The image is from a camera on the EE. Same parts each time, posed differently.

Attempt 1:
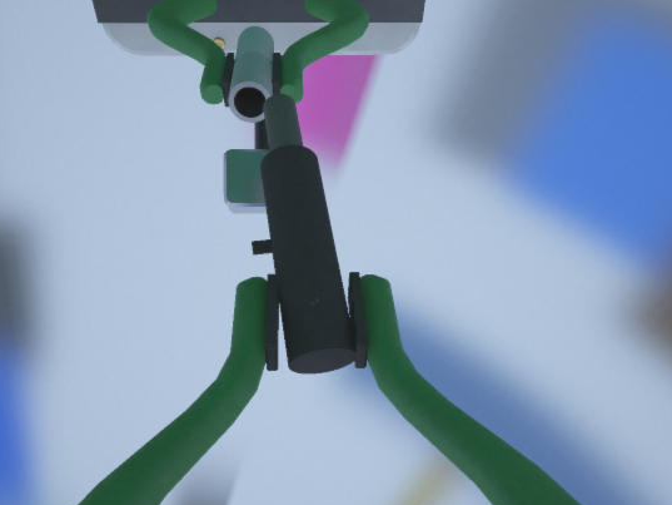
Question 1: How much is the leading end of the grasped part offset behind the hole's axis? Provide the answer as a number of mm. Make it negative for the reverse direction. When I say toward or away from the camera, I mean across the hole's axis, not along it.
-6.0

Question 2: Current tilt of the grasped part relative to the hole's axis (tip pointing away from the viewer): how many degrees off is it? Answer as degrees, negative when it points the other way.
-17

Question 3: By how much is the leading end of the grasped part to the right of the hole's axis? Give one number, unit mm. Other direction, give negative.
6.9
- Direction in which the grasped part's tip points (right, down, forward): [-0.16, -0.89, 0.43]

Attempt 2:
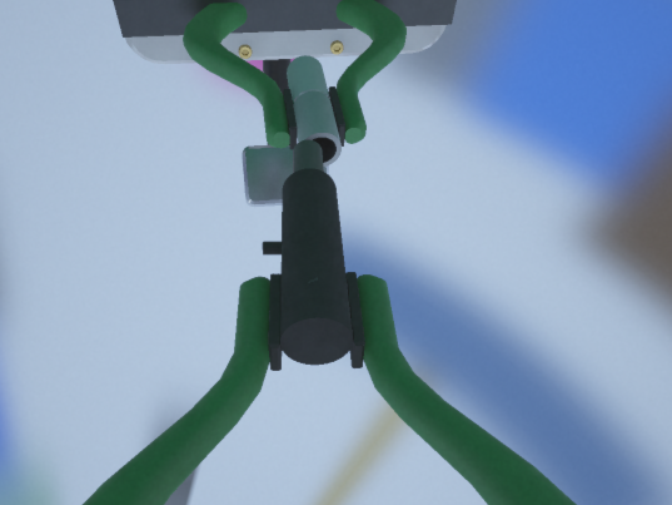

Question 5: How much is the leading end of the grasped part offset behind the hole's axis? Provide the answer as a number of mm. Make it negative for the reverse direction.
-1.6

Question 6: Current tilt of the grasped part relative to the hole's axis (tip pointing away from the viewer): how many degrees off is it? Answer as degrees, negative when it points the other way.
8

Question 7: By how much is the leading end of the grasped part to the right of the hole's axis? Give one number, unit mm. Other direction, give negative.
-3.4
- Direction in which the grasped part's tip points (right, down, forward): [-0.05, -0.71, 0.70]

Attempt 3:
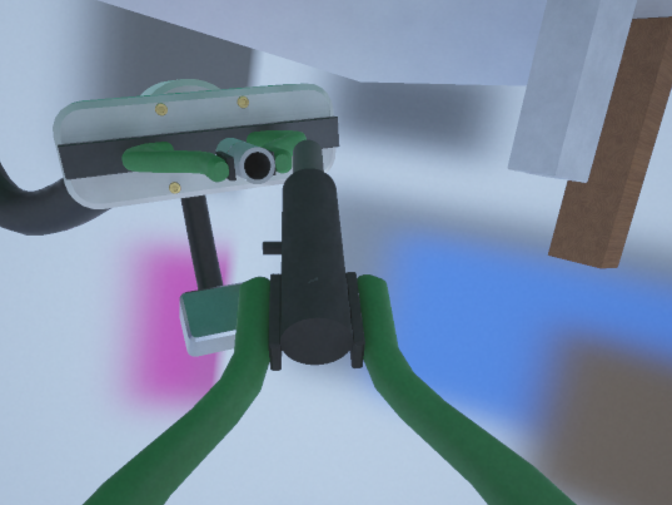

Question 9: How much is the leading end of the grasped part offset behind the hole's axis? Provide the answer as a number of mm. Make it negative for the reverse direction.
3.4

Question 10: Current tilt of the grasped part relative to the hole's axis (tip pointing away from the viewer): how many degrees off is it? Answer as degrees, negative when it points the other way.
7

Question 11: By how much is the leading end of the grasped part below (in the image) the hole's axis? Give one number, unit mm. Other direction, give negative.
-8.1
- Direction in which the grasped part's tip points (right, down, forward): [-0.05, -0.71, 0.70]

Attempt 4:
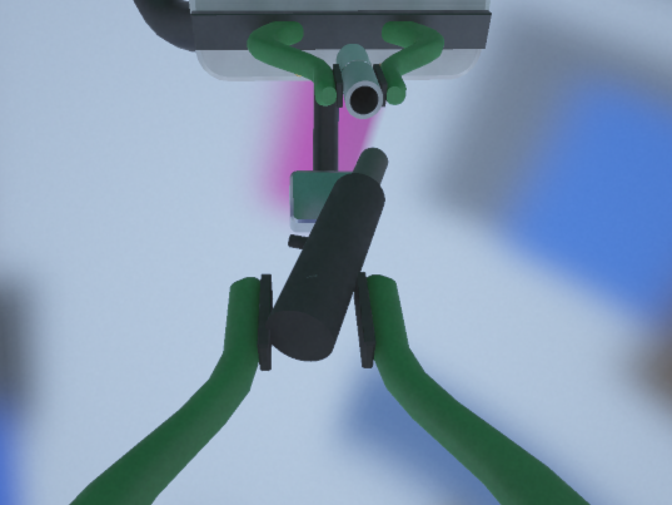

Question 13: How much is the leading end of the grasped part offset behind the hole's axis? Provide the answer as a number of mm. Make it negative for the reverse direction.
5.4

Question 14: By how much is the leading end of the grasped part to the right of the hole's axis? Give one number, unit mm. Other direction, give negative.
-1.9
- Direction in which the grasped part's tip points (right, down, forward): [0.27, -0.66, 0.70]

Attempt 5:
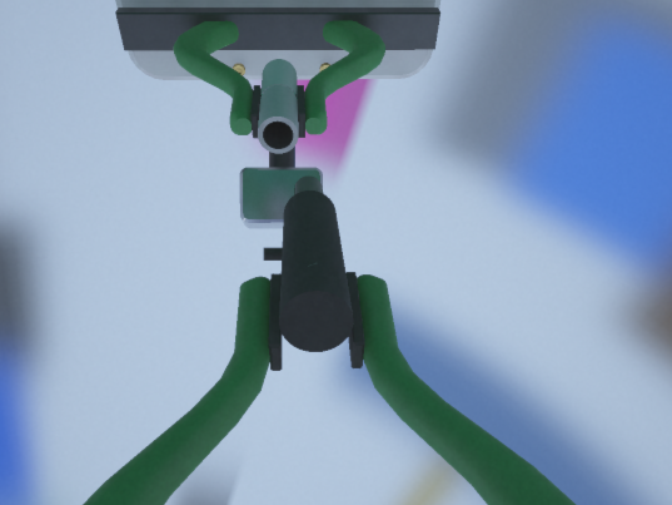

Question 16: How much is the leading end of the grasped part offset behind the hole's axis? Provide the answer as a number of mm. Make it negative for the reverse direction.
9.6

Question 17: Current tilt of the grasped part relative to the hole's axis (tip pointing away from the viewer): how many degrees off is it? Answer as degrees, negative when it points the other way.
13

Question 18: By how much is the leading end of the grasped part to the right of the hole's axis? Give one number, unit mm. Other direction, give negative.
7.8
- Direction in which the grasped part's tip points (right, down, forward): [-0.05, -0.53, 0.85]

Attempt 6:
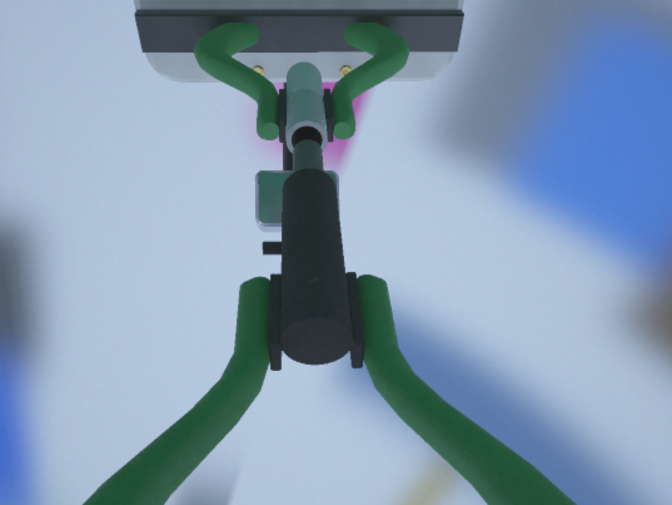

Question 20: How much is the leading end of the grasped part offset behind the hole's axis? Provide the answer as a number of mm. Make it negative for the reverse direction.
0.0

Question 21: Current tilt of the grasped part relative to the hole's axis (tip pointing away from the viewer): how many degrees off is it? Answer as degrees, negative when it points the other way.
0

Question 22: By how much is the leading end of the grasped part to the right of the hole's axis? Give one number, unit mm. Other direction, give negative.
0.0
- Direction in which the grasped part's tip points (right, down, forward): [-0.05, -0.71, 0.70]

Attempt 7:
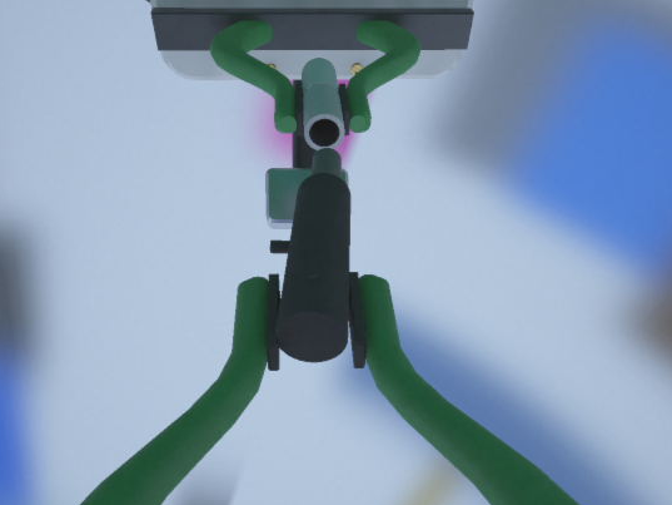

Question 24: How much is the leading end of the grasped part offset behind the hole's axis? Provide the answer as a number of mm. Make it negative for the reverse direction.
2.2

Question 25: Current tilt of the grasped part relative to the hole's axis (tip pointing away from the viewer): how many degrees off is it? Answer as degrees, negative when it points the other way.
3

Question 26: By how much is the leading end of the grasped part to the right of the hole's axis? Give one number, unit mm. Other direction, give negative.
0.0
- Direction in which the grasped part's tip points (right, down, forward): [0.05, -0.67, 0.74]
